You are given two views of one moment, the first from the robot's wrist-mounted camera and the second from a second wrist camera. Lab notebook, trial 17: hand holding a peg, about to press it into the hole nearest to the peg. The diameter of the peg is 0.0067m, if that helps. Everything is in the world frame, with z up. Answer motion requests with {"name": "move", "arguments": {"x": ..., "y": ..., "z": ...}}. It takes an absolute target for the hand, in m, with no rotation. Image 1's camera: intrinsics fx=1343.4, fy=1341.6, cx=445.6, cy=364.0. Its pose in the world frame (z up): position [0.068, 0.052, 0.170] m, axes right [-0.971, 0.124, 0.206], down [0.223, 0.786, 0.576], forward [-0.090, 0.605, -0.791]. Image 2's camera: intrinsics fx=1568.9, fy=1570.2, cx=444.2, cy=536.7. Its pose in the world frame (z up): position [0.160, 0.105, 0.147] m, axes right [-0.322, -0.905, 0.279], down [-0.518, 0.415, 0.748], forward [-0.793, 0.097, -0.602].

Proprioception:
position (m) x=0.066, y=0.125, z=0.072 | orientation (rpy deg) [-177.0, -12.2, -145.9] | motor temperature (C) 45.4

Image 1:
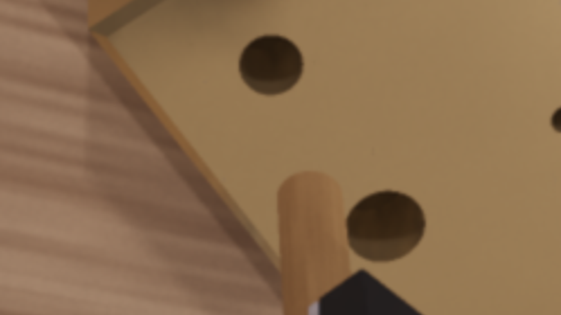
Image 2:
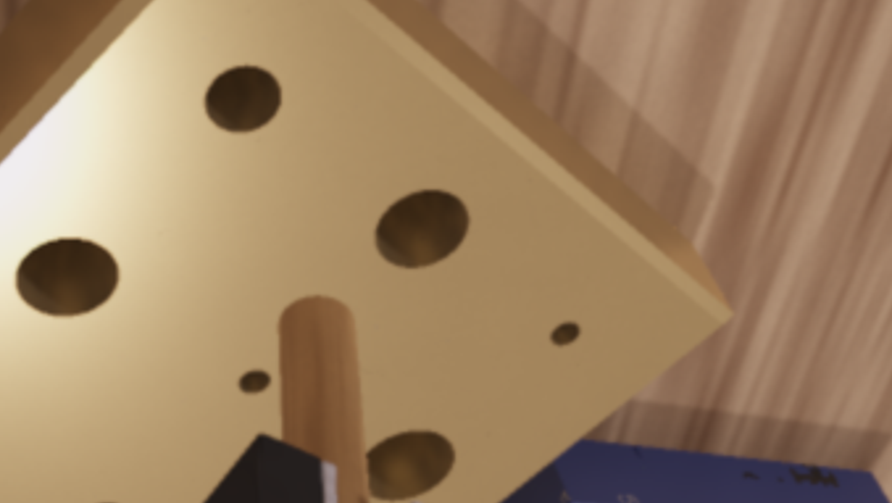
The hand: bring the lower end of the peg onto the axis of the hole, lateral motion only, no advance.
{"name": "move", "arguments": {"x": 0.067, "y": 0.125, "z": 0.072}}
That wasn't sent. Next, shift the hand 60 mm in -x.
{"name": "move", "arguments": {"x": 0.006, "y": 0.125, "z": 0.072}}
